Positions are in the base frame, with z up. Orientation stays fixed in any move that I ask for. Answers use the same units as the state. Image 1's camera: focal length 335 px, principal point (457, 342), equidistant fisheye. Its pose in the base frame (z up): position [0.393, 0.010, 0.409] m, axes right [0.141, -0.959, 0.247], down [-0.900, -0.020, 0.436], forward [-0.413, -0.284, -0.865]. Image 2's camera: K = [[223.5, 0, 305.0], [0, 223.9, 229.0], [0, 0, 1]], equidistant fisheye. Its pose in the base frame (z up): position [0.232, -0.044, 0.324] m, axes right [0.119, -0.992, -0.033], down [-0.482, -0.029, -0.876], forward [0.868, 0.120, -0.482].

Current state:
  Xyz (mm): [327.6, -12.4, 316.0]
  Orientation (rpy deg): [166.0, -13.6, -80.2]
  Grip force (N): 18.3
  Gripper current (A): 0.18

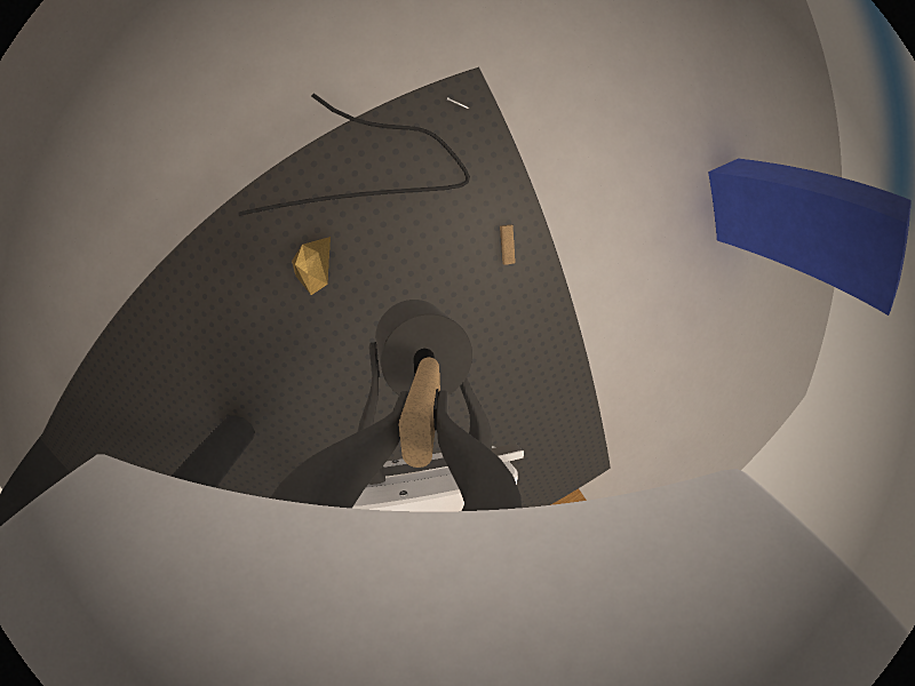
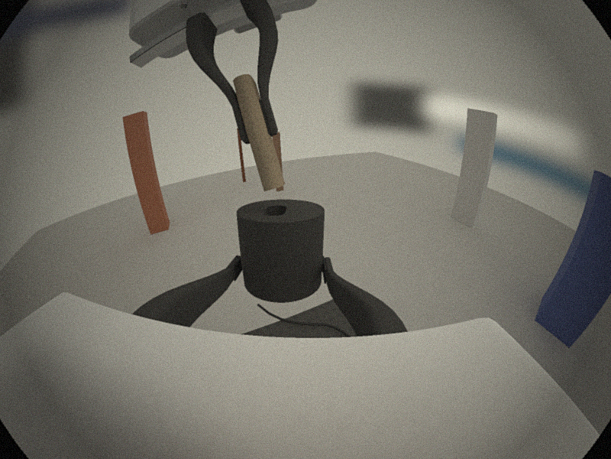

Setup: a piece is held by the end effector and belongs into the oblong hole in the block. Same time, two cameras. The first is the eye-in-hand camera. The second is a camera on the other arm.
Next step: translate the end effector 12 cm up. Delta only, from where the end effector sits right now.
[0.0, 0.0, 120.0]
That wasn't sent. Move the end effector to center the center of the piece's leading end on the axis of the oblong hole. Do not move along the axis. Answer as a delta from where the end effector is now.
[0.3, 0.0, 0.0]
